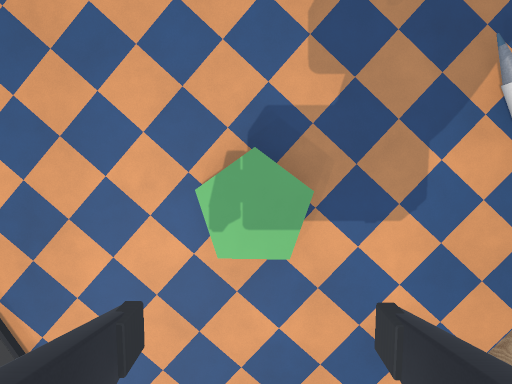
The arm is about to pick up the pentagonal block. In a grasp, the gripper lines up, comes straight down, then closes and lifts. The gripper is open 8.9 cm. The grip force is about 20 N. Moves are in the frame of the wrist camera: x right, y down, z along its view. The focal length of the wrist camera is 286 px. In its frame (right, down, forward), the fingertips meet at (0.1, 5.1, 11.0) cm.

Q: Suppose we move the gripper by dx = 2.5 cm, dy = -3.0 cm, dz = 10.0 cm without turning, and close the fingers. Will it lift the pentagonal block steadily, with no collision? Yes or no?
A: No
